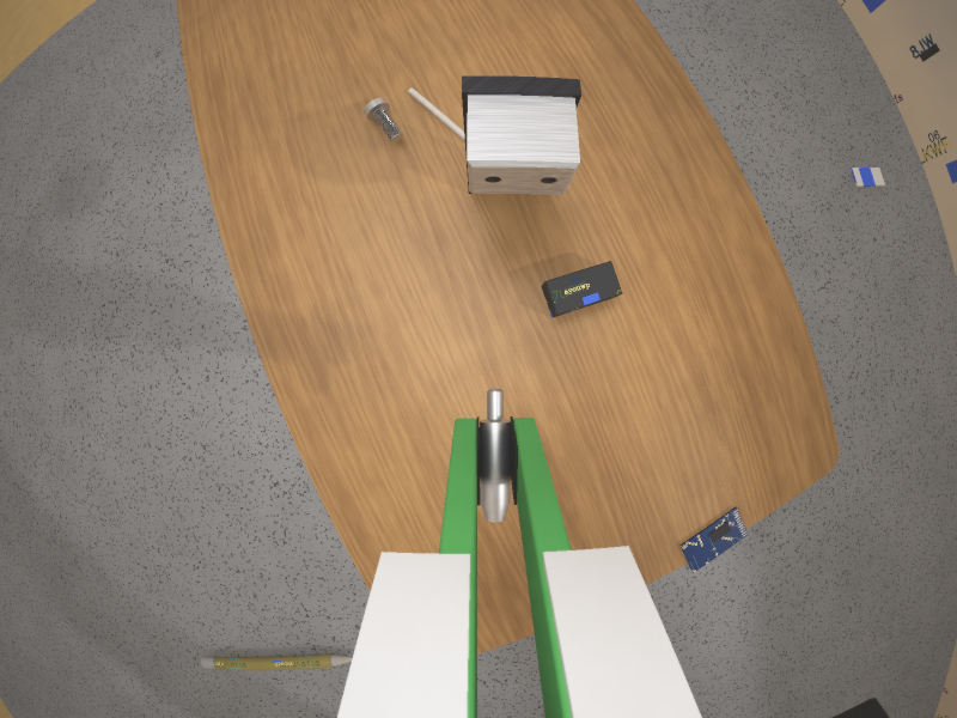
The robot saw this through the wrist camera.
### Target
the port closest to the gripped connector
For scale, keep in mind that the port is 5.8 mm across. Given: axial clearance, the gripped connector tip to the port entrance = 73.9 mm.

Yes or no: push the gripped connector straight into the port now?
Yes. It's lined up and straight, so guide it straight in.

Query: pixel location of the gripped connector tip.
(495, 388)

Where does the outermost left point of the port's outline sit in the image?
(484, 179)

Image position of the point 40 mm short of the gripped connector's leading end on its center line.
(495, 502)

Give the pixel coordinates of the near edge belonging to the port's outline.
(492, 176)

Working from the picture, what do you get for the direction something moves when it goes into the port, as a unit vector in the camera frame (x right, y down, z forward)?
[-0.01, -1.00, 0.00]

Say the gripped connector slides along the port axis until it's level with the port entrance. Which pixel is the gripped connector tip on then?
(492, 179)

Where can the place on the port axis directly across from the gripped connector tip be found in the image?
(495, 388)
